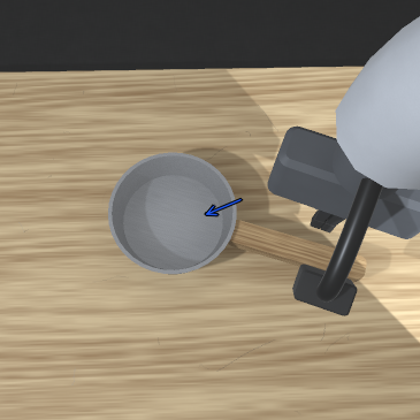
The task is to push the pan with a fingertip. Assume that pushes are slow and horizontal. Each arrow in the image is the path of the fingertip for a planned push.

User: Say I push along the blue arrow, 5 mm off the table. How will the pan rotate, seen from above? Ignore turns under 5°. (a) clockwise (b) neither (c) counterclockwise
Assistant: b
